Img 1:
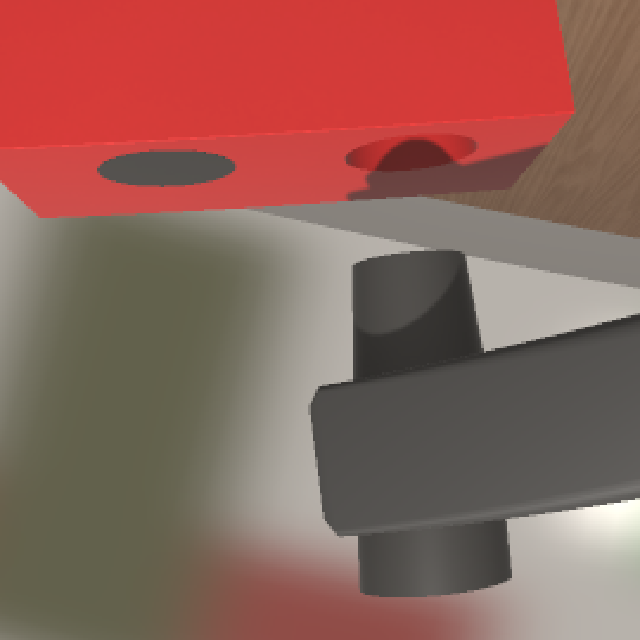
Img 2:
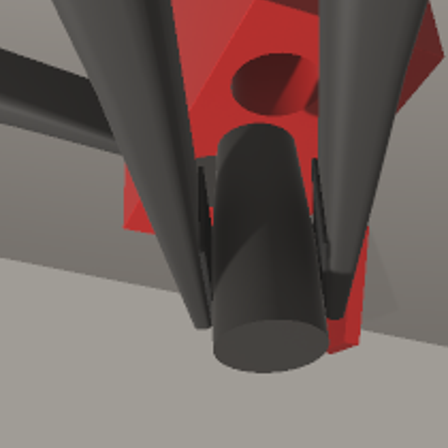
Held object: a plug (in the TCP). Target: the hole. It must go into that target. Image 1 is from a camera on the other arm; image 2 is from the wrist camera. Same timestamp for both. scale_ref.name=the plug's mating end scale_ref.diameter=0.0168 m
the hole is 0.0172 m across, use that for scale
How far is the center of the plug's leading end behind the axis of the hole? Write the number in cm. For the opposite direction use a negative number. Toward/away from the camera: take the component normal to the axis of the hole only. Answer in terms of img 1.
-0.44
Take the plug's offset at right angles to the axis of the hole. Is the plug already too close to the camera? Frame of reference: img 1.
Yes
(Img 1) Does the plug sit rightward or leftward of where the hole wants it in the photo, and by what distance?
Leftward, 1.6 mm
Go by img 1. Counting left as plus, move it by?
-1.6 mm
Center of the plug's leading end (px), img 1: (408, 261)
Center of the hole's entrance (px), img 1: (411, 153)
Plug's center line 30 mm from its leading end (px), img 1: (430, 509)
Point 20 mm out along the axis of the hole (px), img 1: (426, 308)
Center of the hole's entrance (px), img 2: (277, 85)
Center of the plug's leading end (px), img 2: (256, 148)
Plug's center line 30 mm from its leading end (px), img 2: (267, 296)
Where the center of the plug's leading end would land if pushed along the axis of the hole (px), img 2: (252, 87)
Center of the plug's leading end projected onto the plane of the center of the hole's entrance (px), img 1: (397, 145)
